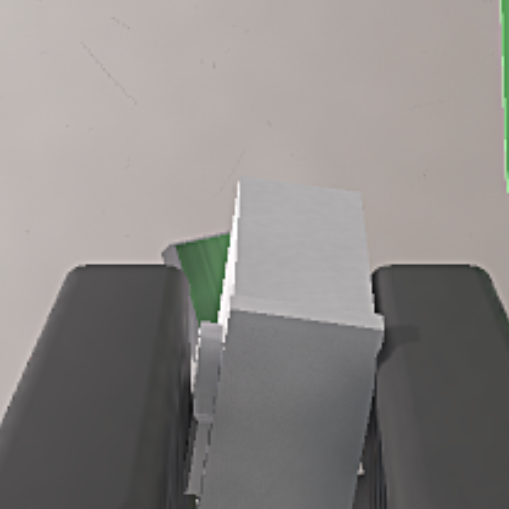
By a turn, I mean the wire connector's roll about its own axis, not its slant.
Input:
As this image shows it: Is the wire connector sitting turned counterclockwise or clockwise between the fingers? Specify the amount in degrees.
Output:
9 degrees clockwise
